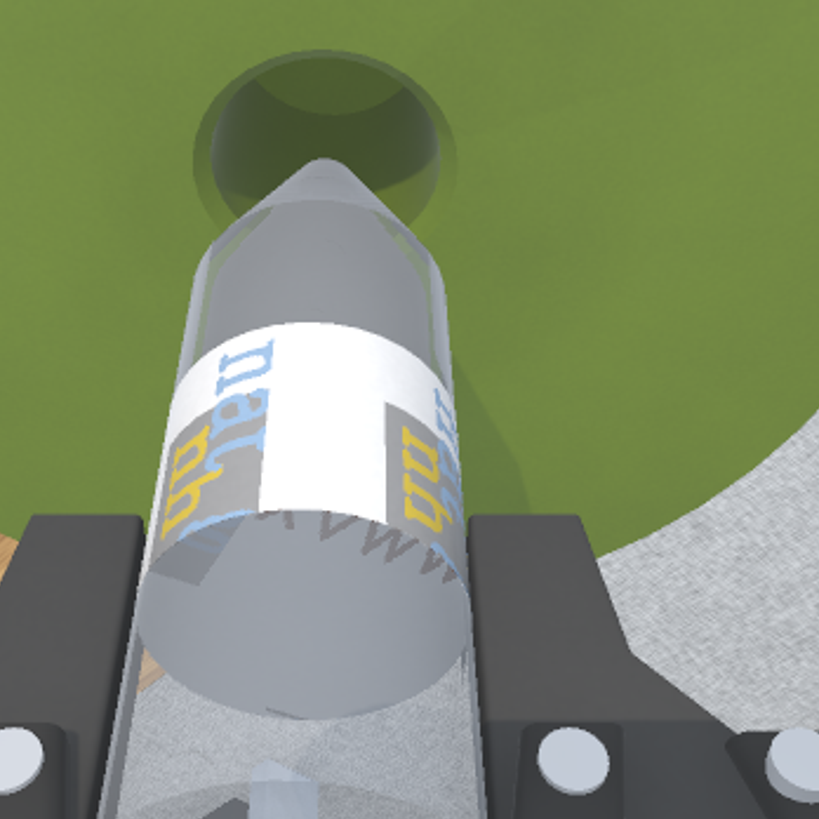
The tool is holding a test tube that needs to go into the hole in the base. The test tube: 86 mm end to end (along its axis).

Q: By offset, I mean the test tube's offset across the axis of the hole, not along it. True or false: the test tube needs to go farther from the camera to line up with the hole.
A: True
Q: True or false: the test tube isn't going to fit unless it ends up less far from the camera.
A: False
